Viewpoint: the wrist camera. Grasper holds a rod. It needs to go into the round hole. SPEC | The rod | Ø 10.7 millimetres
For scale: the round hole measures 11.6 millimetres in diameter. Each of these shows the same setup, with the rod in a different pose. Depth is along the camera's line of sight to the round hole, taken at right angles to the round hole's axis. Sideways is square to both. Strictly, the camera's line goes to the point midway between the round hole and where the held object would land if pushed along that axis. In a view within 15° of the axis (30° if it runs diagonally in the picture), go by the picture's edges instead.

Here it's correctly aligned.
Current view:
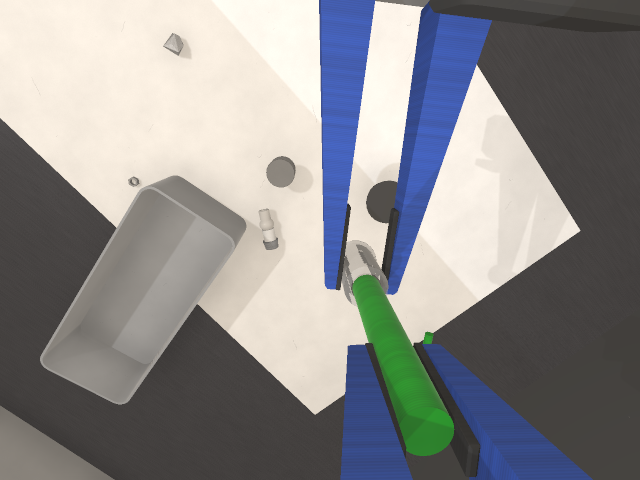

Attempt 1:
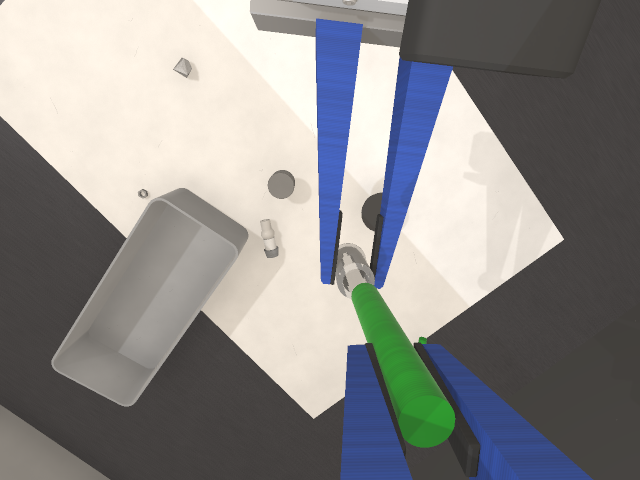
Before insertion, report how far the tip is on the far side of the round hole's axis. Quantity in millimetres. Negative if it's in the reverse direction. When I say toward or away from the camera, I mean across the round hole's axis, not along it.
-1.6

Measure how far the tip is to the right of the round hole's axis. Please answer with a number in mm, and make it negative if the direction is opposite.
1.1
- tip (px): (365, 296)
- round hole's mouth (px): (355, 281)

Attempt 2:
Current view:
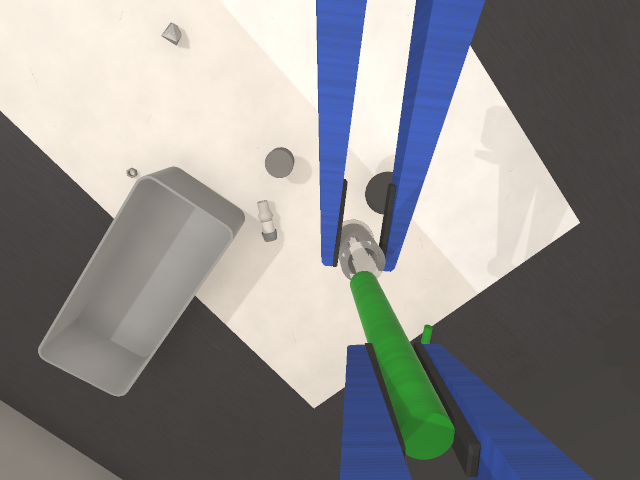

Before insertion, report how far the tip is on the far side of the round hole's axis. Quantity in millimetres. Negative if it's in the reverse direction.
7.6
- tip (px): (363, 283)
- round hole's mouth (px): (363, 262)

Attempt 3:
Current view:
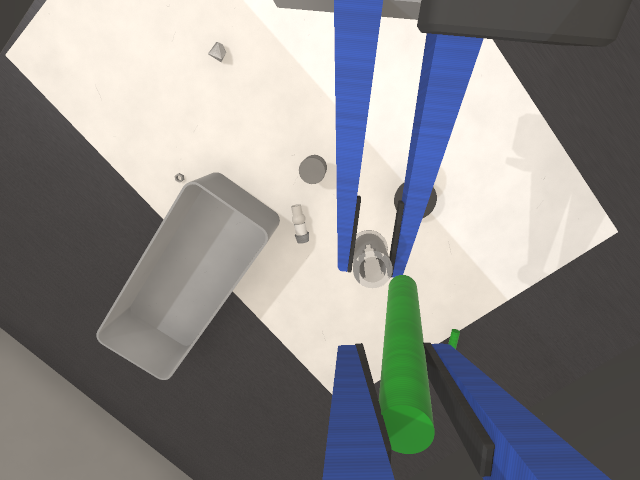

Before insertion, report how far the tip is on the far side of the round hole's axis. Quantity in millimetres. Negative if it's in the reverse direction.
3.5

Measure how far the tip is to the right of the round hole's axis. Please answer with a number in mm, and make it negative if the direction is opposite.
9.5
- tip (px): (402, 288)
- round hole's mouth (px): (372, 269)

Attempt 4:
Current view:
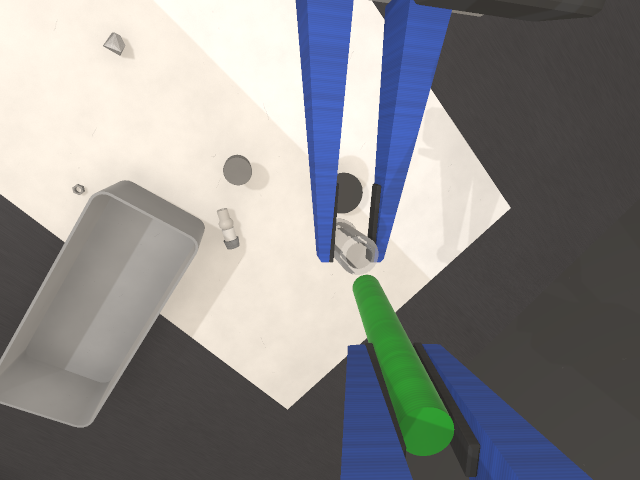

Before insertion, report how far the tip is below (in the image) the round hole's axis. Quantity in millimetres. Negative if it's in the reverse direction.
8.1

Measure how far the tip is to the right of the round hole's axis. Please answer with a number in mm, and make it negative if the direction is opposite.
-2.2
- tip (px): (366, 287)
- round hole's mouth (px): (359, 255)
